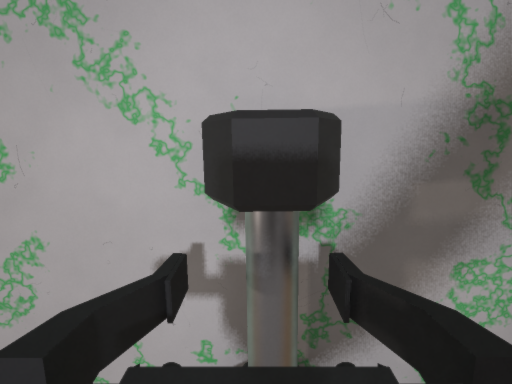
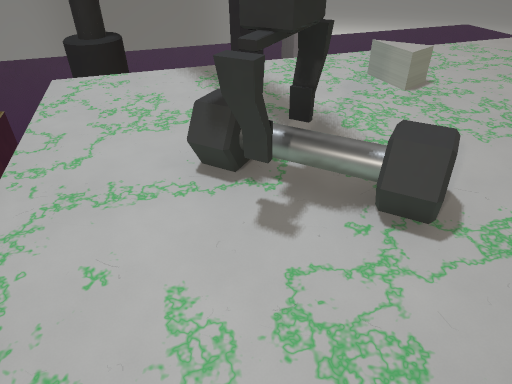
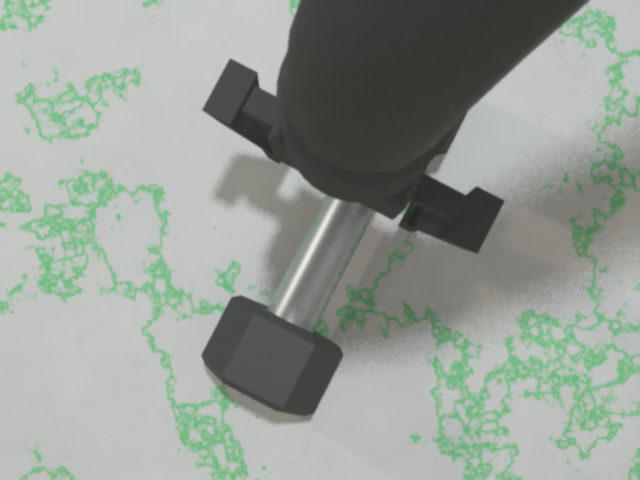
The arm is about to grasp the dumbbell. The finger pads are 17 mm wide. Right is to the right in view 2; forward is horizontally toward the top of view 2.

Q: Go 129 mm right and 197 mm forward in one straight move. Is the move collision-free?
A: No.
